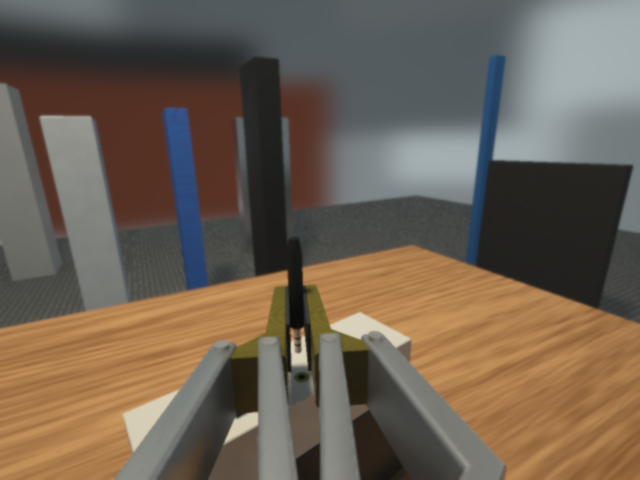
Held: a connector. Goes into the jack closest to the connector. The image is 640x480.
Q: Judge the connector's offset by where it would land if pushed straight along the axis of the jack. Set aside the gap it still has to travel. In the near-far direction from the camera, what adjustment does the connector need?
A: Move it nearer the camera.
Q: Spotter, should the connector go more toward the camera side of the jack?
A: Yes
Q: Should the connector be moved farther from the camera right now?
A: No
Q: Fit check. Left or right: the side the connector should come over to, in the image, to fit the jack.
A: Right
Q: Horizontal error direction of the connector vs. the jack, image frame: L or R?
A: L
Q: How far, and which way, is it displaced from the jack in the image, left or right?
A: 1.2 mm left
